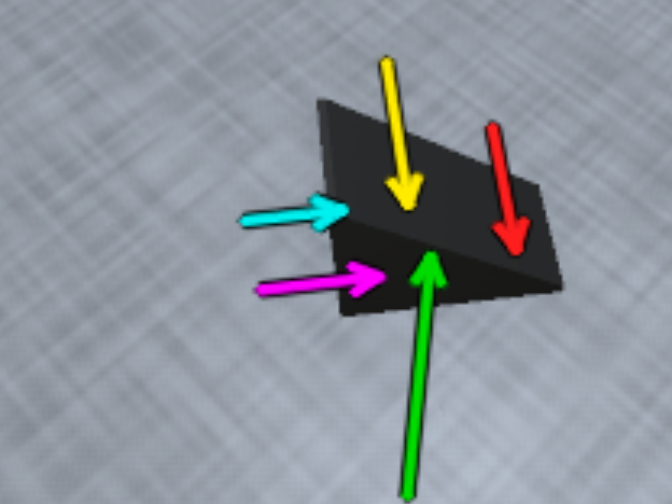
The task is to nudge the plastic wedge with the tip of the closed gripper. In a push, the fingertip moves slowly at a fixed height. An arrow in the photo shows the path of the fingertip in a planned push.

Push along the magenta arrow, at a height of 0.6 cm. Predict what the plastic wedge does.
It slides, and turns counterclockwise by about 20° (seen from above).

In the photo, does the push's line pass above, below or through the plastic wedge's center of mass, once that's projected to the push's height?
Below it

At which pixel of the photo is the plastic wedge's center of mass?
[412, 221]

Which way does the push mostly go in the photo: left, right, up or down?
right

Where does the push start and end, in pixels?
From [261, 290] to [379, 276]
